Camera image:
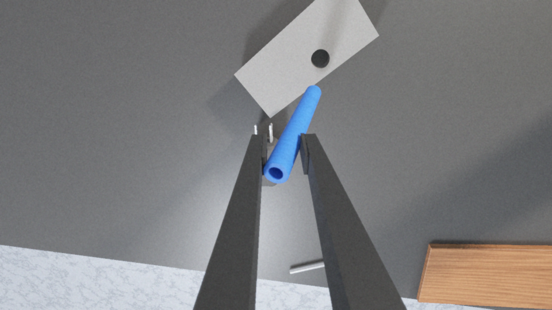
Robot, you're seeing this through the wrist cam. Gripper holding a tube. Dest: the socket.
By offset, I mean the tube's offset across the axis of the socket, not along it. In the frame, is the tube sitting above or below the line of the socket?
Below
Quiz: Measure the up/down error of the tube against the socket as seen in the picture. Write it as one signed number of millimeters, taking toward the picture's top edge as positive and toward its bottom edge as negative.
-20.7 mm
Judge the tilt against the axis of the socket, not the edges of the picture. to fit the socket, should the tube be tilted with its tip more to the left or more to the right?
left
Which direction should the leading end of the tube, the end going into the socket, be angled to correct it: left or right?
left
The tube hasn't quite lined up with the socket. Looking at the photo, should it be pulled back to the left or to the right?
It should be pulled back to the right.
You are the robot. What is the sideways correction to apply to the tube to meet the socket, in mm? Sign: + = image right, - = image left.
+3.6 mm
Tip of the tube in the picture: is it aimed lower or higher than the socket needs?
higher
